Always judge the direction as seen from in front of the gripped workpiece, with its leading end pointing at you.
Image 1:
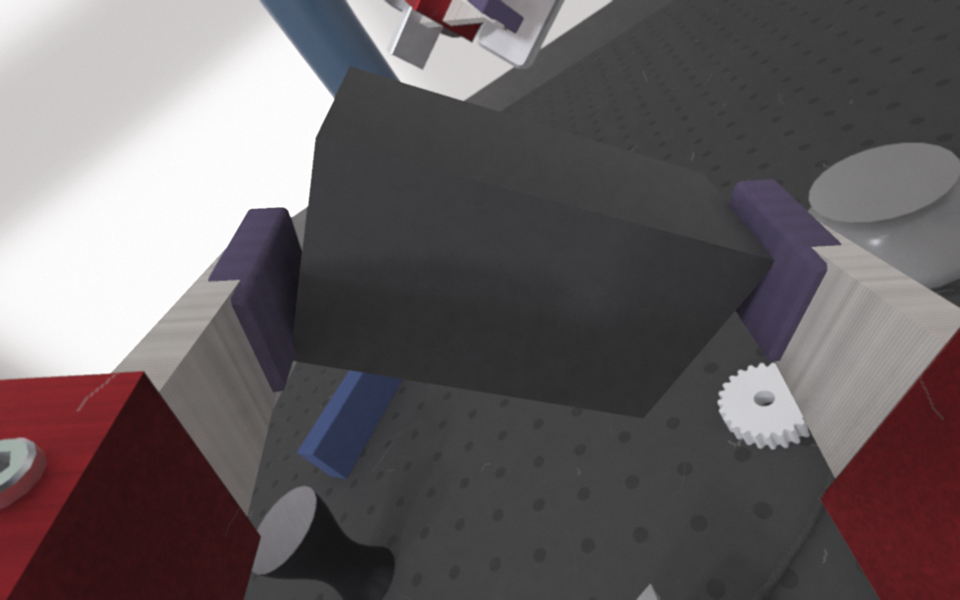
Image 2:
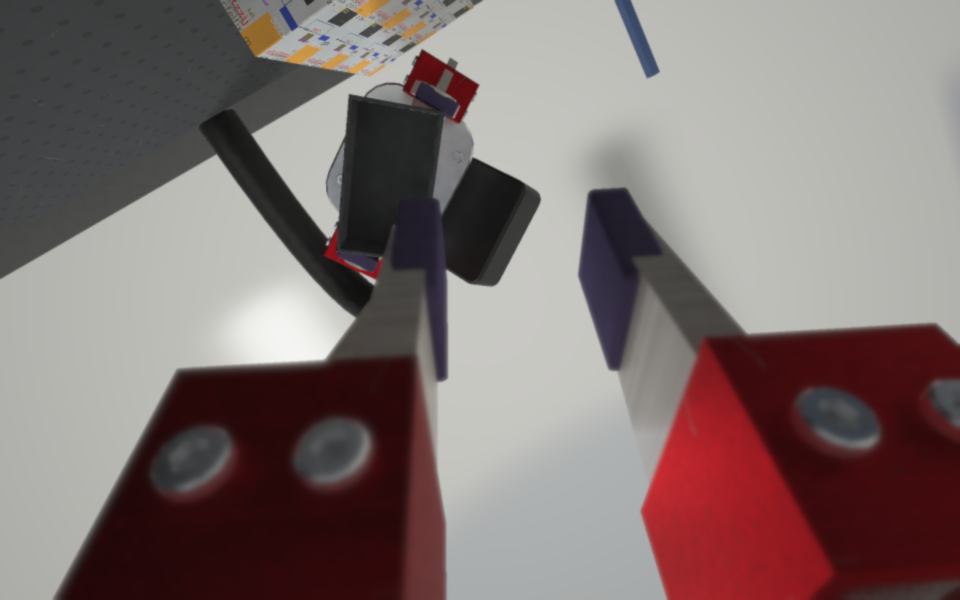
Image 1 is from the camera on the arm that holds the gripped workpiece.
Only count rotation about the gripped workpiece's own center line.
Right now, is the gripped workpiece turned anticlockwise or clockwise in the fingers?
anticlockwise
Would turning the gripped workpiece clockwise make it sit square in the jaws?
yes
